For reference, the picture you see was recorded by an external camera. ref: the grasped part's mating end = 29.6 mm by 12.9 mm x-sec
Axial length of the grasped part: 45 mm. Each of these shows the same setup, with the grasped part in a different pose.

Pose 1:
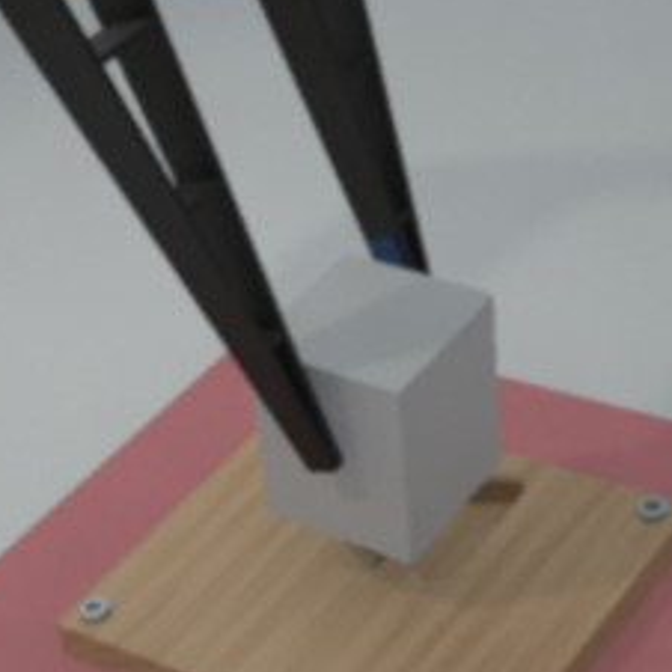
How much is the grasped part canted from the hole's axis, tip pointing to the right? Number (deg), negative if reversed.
-3

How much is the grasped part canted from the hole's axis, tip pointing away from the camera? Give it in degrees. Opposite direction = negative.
2
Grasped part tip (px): (387, 516)
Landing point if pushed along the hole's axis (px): (392, 547)
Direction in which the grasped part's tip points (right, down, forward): [0.09, 0.79, 0.60]

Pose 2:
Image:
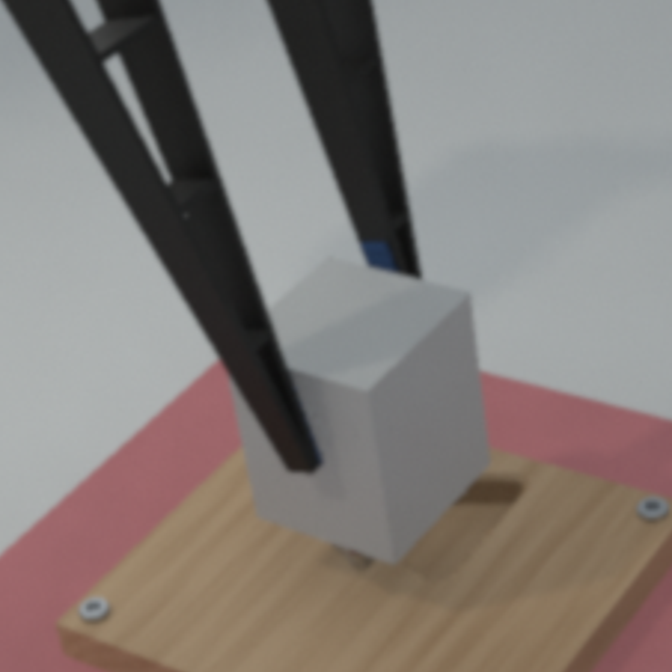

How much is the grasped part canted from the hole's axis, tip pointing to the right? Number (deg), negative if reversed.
0

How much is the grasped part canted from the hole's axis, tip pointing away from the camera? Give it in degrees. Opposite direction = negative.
0
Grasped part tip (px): (379, 519)
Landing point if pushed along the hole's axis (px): (383, 548)
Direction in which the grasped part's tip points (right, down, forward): [0.15, 0.81, 0.57]

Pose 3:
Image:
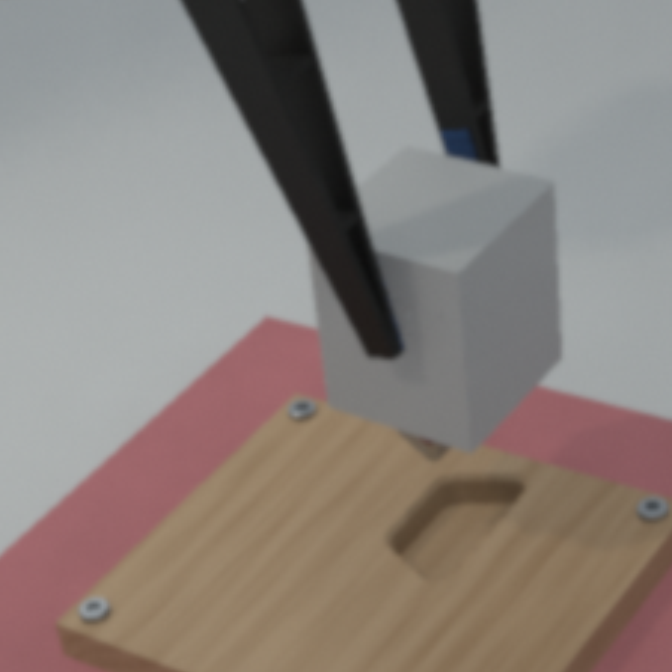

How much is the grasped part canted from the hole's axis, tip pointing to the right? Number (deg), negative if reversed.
-2

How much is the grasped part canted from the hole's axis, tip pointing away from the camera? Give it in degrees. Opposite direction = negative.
1
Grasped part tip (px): (448, 412)
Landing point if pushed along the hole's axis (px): (460, 506)
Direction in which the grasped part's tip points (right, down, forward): [0.11, 0.80, 0.59]

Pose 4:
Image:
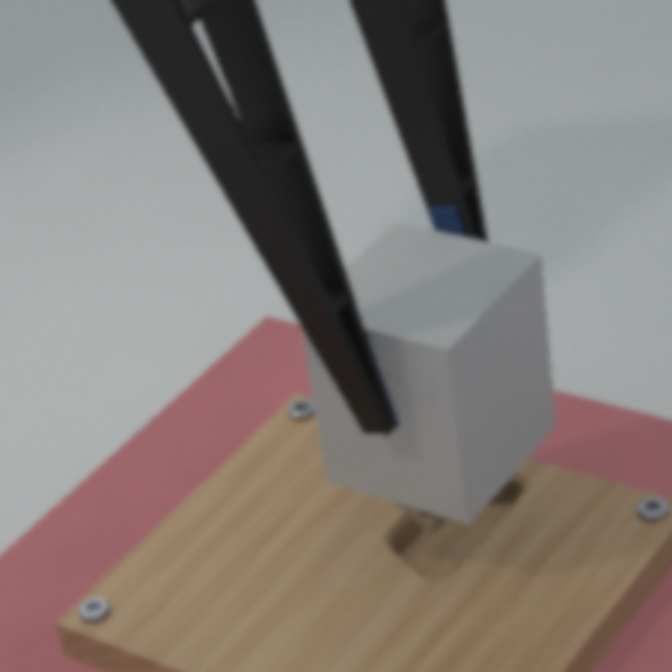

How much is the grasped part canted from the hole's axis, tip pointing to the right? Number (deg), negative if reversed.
0

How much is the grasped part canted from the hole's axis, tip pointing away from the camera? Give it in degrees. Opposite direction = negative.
0
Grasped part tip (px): (446, 482)
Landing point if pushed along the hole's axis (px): (450, 518)
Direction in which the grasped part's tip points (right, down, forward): [0.15, 0.81, 0.57]

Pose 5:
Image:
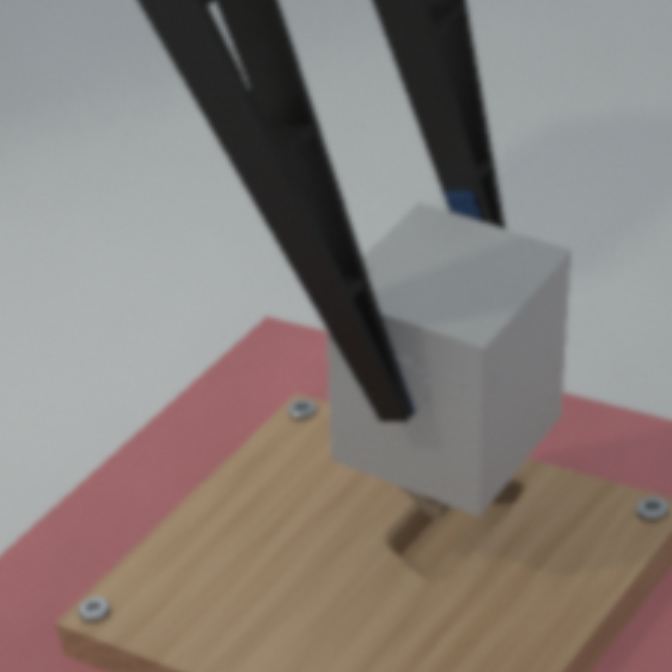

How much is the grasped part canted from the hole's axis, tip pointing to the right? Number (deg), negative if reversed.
-6

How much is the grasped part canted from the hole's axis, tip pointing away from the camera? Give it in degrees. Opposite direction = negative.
4
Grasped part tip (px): (447, 465)
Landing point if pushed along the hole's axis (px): (453, 518)
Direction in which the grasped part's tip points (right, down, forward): [0.04, 0.77, 0.64]

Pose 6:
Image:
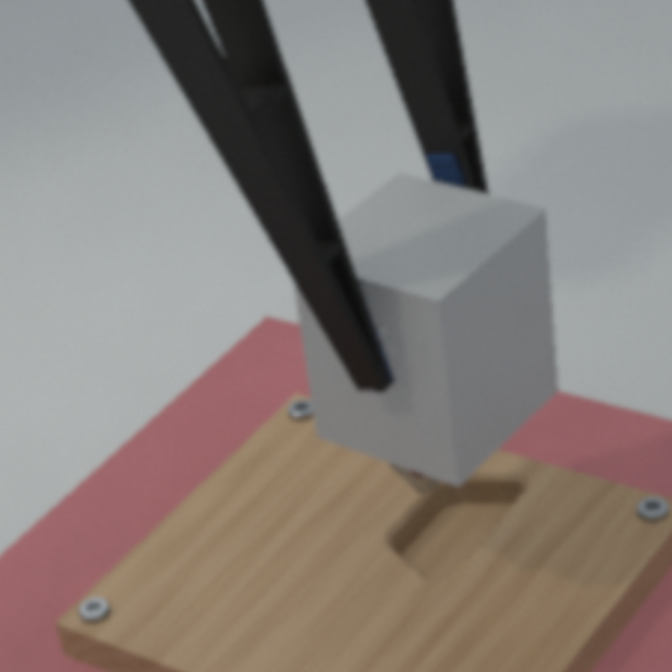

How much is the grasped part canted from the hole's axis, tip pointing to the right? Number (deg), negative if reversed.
-1

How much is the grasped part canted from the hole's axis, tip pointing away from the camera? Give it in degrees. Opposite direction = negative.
0
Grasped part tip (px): (441, 445)
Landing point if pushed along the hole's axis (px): (453, 539)
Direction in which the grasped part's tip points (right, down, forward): [0.13, 0.81, 0.57]

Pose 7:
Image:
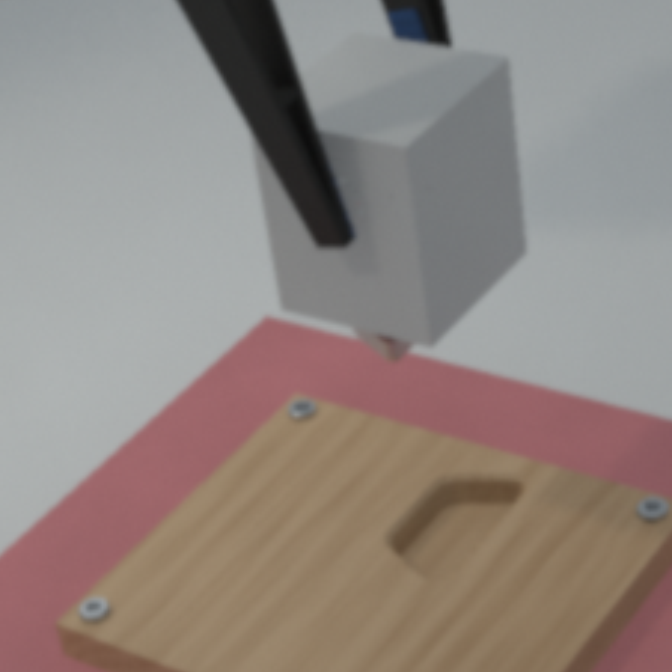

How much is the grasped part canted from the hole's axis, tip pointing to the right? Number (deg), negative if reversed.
0

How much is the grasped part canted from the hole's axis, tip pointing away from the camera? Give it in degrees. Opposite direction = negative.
0
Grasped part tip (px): (409, 314)
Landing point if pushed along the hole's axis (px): (438, 527)
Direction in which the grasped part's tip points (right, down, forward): [0.15, 0.81, 0.57]

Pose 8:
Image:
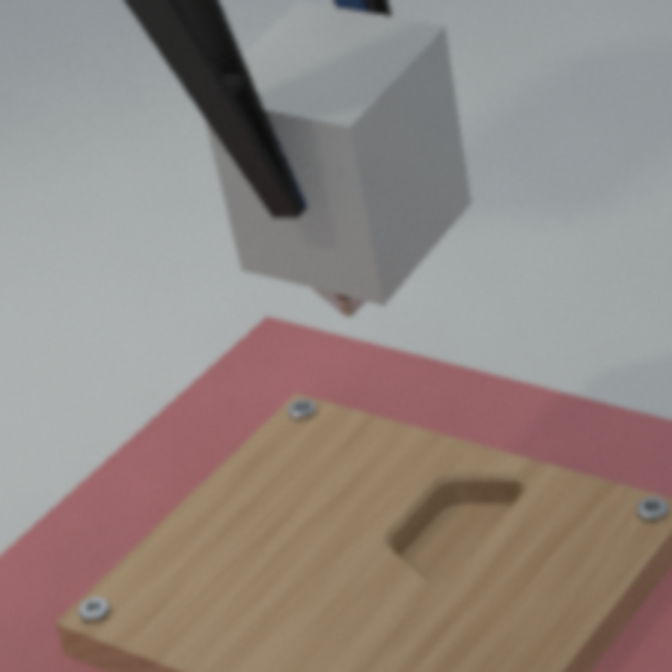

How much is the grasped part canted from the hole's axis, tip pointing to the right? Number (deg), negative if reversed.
2

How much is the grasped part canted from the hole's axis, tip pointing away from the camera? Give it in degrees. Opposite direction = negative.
5
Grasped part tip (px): (362, 266)
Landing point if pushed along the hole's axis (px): (391, 462)
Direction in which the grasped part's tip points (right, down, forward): [0.18, 0.75, 0.64]
